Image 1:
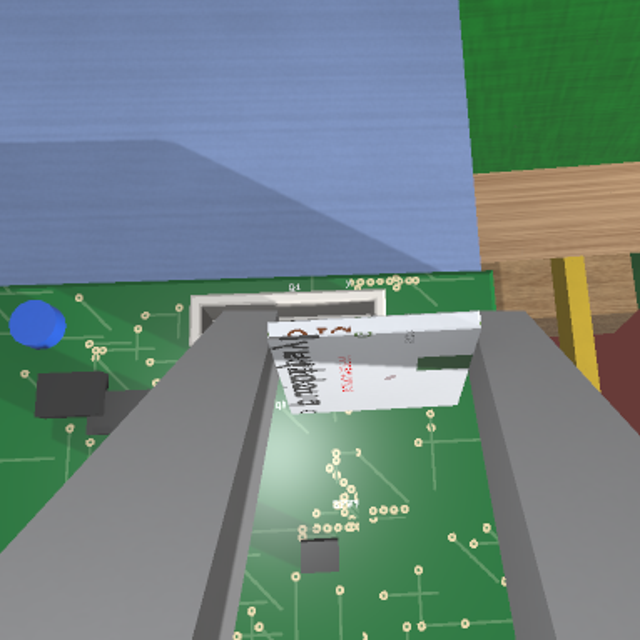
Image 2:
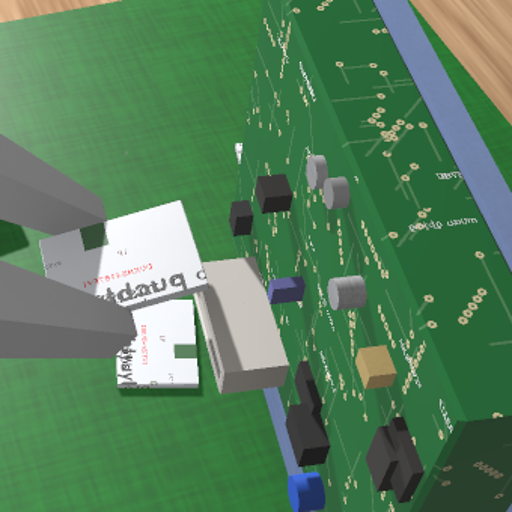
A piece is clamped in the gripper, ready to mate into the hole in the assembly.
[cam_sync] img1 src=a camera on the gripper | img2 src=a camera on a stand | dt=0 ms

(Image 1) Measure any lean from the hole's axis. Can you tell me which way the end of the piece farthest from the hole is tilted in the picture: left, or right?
Left
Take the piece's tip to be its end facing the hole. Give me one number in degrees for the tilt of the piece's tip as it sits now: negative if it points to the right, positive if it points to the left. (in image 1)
-3°
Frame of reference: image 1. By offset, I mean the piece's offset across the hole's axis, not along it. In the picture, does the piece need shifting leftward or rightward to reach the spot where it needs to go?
It needs shifting leftward.
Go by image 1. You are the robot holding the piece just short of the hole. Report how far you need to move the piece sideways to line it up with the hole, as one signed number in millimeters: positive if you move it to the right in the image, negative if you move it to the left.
-13 mm
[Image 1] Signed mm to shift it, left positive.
13 mm
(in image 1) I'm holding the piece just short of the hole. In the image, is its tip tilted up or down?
Down
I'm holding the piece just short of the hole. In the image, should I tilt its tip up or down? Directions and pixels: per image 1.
Up
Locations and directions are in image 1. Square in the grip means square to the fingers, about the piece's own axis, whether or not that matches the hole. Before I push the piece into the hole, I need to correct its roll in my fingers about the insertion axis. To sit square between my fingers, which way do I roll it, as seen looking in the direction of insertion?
Clockwise
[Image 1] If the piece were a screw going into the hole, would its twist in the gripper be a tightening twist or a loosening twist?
It would be a loosening twist of 3 degrees.
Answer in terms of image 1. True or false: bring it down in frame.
False
